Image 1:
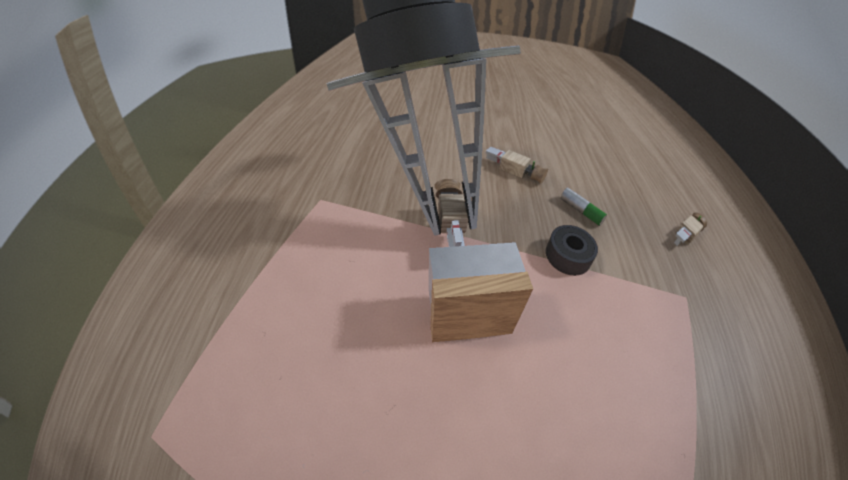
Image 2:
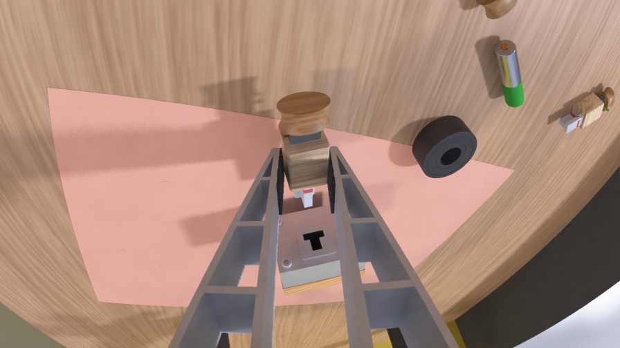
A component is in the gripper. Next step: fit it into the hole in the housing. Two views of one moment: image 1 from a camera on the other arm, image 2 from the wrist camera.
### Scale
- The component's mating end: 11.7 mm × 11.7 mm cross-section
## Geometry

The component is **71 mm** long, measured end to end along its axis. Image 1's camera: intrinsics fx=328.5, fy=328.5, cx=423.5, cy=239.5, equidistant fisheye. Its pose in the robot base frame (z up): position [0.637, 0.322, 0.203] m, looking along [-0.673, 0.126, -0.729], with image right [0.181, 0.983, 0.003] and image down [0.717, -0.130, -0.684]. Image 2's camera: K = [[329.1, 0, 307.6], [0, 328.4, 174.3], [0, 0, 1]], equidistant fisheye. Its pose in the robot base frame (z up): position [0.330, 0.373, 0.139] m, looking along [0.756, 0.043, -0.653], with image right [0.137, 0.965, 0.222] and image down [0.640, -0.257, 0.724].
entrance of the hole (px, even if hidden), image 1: (467, 260)
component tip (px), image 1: (457, 247)
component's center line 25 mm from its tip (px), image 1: (453, 222)
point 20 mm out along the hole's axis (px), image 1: (462, 237)
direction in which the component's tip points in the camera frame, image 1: [0.06, 0.75, -0.65]
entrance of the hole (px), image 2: (315, 240)
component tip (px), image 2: (305, 199)
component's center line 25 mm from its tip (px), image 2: (305, 171)
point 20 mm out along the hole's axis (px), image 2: (314, 223)
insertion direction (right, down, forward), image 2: [0.04, 0.66, 0.75]
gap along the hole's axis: 24.6 mm
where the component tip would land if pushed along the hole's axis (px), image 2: (307, 222)
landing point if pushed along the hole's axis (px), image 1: (463, 273)
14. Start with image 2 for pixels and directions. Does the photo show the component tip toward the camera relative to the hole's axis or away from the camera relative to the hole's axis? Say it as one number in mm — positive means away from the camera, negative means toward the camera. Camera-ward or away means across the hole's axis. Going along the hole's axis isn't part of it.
+14.1
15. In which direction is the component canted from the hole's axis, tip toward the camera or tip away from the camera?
away
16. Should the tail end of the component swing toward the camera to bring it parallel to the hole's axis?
no
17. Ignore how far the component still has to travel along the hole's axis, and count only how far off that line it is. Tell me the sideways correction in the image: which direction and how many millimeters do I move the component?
Right, 3.8 mm
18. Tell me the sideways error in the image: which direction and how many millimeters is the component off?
Left, 3.8 mm
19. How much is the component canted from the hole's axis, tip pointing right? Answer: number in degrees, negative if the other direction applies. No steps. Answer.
-2
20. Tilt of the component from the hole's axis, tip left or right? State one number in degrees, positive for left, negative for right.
+2
